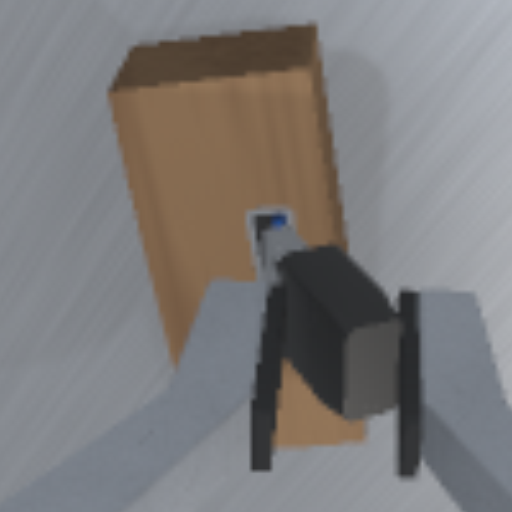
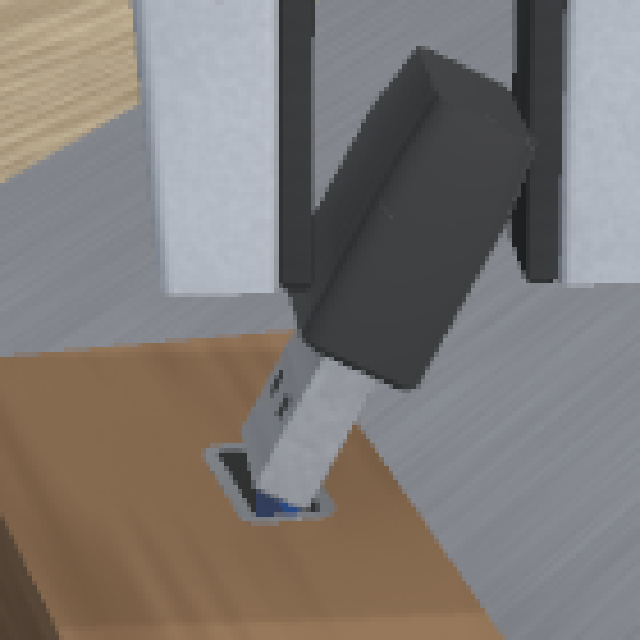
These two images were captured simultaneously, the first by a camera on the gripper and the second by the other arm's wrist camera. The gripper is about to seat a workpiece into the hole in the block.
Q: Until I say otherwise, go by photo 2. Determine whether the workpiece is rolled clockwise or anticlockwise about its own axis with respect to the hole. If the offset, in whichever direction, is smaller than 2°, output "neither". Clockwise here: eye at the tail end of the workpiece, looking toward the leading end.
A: Clockwise

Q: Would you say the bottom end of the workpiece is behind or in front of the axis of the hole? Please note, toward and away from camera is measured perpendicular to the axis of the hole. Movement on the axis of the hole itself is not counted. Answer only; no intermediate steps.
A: In front

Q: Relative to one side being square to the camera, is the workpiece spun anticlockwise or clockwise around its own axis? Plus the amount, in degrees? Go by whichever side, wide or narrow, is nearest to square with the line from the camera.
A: 14.4° anticlockwise

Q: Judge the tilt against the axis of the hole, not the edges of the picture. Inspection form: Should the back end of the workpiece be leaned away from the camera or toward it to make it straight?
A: The back end should be leaned 5.1° toward the camera.

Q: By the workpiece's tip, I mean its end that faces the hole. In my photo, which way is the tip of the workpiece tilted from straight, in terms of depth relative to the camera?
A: Toward the camera
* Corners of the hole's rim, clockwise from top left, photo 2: (215, 451), (281, 445), (322, 511), (255, 517)
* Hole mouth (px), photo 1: (275, 249)
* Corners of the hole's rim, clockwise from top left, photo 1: (252, 215), (285, 212), (297, 282), (265, 285)
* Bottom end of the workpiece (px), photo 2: (272, 472)
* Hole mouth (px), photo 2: (268, 481)
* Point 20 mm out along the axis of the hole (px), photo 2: (268, 230)
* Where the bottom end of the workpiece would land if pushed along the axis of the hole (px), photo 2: (272, 488)
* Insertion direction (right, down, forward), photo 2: [-0.02, 0.92, 0.40]
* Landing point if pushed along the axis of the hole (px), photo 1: (276, 257)
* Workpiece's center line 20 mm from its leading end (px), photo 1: (331, 325)
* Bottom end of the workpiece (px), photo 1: (275, 261)
